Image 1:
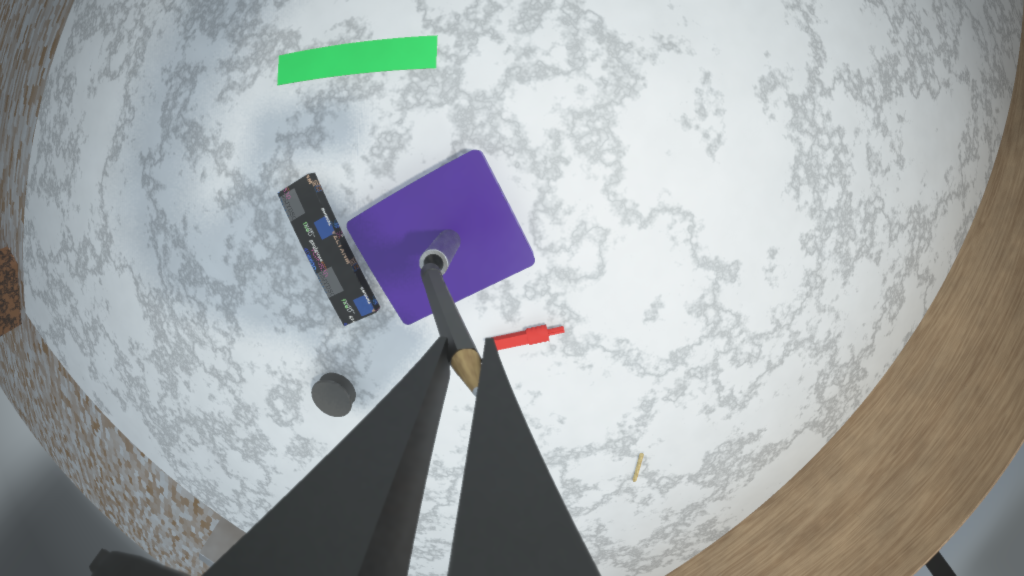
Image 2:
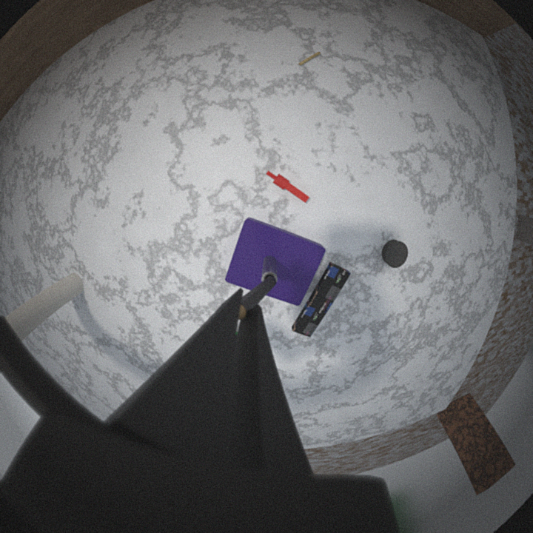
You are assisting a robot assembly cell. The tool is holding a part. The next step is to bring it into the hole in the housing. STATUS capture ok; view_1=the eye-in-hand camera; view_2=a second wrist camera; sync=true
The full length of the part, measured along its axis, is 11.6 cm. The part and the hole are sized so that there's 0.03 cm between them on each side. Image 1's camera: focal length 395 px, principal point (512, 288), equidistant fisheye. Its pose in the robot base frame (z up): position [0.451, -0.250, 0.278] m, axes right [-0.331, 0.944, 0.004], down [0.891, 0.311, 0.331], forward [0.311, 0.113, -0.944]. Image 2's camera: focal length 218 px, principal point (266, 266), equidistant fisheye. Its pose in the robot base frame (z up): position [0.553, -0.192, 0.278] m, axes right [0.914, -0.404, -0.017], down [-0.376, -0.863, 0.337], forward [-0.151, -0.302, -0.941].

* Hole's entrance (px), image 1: (433, 263)
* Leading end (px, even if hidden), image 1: (430, 272)
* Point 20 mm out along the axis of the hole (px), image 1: (425, 275)
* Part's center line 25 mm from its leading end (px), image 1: (436, 287)
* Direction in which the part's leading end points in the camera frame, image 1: [-0.30, -0.32, 0.90]
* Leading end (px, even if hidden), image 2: (271, 281)
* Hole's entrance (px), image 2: (269, 279)
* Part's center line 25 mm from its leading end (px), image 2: (265, 286)
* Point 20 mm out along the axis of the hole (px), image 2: (269, 287)
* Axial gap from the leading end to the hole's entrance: 8.2 mm
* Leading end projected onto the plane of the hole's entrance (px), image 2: (271, 278)
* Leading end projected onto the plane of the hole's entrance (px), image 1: (433, 267)

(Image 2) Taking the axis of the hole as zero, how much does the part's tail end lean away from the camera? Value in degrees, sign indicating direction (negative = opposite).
-13

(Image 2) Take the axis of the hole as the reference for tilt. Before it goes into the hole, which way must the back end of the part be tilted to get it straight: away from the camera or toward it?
The back end must be tilted 13° away from the camera.

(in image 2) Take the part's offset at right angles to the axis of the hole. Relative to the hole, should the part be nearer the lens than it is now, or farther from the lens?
Farther

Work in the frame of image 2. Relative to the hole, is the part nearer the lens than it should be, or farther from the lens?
Nearer

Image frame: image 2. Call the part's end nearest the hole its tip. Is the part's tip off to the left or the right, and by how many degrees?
The right, 11°

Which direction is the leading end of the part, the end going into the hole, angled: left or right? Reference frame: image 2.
right
